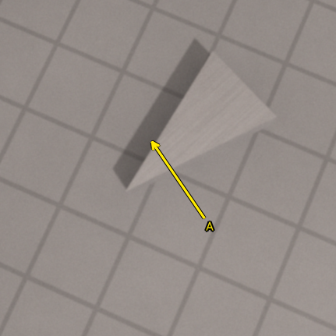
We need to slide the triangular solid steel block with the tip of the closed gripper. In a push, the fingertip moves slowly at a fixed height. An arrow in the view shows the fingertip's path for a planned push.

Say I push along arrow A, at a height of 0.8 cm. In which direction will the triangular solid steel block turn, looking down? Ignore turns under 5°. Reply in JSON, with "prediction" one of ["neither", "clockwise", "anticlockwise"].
{"prediction": "clockwise"}
